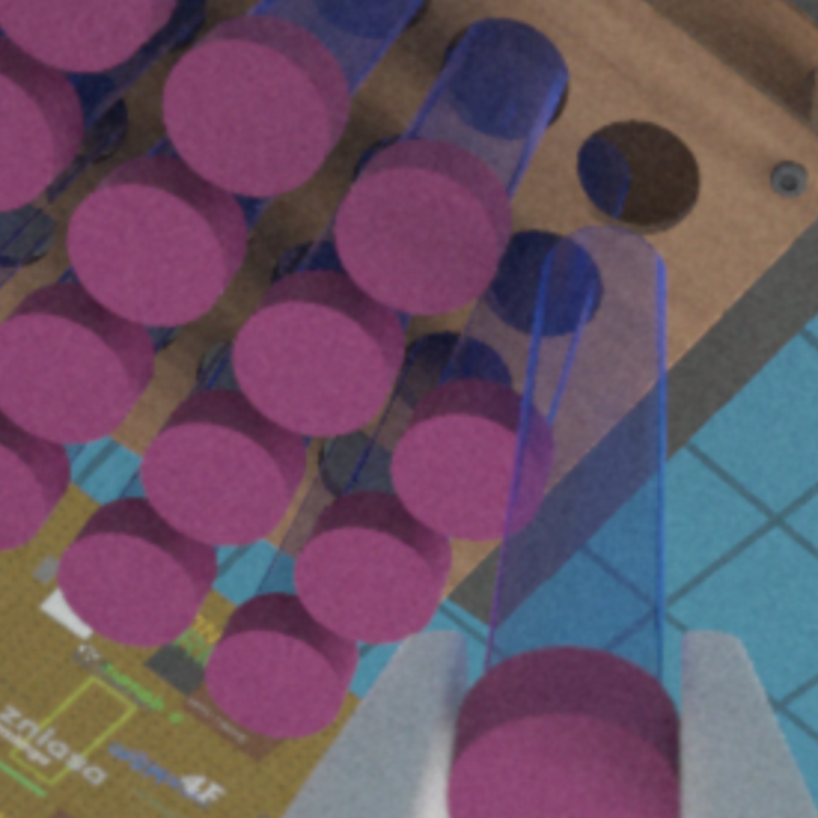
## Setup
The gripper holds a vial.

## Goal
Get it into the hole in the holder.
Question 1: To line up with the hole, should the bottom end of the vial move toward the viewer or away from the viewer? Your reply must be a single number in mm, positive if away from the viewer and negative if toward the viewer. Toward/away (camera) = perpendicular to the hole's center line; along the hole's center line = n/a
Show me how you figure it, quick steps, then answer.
Leading end at (604, 276), hole at (636, 178)
Gap along the axis ≈ 22.3 mm
Pushed straight in, it lands at (636, 174)
Its miss has a component of 3.7 px toward the viewer
Scale that way ≈ 8.09 px/mm
Offset = 3.7 / 8.09 = 0.5 mm
So: 0.5
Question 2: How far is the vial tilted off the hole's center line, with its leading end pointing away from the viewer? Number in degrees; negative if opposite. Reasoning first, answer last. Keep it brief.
Leading end at (604, 276)
50 mm back along its center line: (577, 628)
If it were straight, that would be at (492, 629)
The difference has a component of 21.9 px toward the viewer
At about 10.78 px/mm, that's 21.9 / 10.78 = 2.0 mm
Its tail end leans asin(2.0 / 50) = 2° that way, so its leading end points away from the viewer
So: 2
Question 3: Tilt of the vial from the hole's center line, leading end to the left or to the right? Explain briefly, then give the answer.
Leading end at (604, 276)
50 mm back along its center line: (577, 628)
If it were straight, that would be at (492, 629)
The difference has a component of 80.5 px to the right
At about 14.25 px/mm, that's 80.5 / 14.25 = 5.6 mm
Its tail end leans asin(5.6 / 50) = 6° that way, so its leading end points to the left
So: left
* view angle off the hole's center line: 28°
